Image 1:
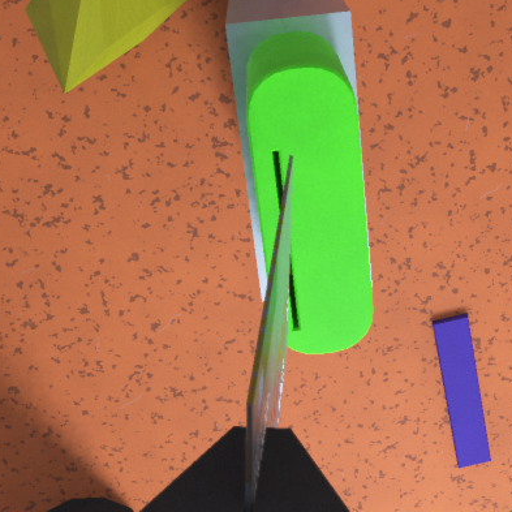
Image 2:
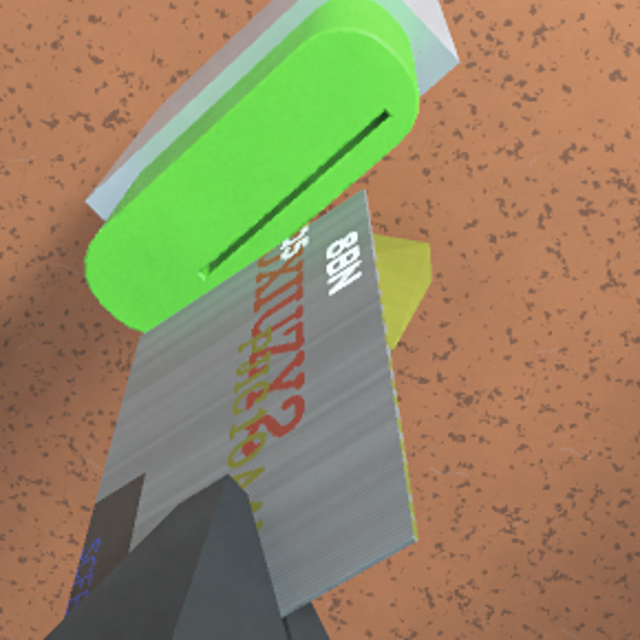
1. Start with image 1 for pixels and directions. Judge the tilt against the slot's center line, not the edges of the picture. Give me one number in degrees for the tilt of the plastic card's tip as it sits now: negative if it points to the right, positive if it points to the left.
-6°

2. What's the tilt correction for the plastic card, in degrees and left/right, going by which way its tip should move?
6° left

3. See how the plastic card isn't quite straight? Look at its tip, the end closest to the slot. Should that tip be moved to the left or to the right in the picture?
Left

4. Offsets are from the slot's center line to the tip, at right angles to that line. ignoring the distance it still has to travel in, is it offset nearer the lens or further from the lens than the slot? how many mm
nearer the lens, 8.2 mm

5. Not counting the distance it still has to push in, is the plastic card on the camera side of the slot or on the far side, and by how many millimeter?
On the camera side, 8.2 mm.

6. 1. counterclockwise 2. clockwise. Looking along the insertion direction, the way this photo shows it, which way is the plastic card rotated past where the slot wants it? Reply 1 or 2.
2

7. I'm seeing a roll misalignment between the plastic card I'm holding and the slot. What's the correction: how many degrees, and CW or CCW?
8° CCW

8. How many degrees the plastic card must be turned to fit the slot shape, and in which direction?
8° counterclockwise
